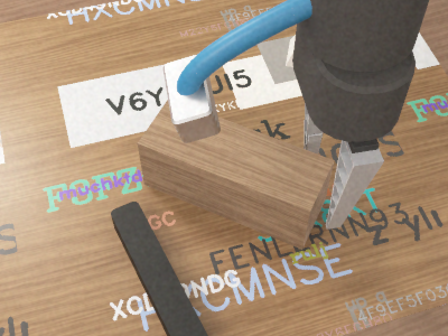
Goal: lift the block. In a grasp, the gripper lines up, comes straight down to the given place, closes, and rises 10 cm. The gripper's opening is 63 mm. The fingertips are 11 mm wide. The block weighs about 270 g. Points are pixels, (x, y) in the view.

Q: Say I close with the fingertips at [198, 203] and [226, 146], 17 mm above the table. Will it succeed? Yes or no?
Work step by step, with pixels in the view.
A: Way in: clear.
The fingers overlap it by 42 mm from their tips.
Width at the pads: 52 mm
Once gripped, the pads press on it head-on.
Weight: about 270 g
Center of mass: [234, 173], 19 mm horizontally from the middle of where it's gripped
The pads can hold that.
Answer: Yes
